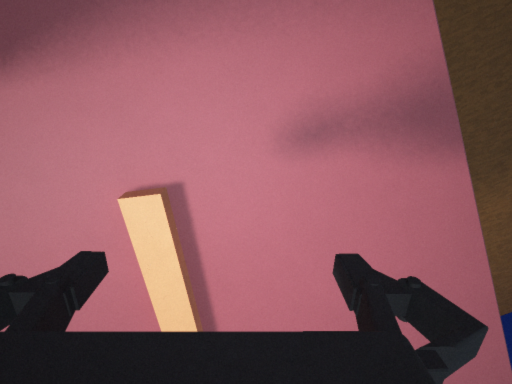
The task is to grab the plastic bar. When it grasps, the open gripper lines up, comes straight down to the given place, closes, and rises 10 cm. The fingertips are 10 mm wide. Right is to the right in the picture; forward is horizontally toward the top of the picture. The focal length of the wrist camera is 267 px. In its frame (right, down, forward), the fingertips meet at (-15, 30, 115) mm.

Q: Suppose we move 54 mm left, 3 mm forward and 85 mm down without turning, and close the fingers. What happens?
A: It slips out as the fingers close.

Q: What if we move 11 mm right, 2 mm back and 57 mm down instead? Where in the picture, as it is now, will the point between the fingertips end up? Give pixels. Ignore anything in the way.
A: (247, 210)

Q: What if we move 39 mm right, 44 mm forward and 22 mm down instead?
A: (308, 150)

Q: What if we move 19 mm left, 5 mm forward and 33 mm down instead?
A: (192, 218)

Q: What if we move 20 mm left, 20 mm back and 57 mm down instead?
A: (200, 235)
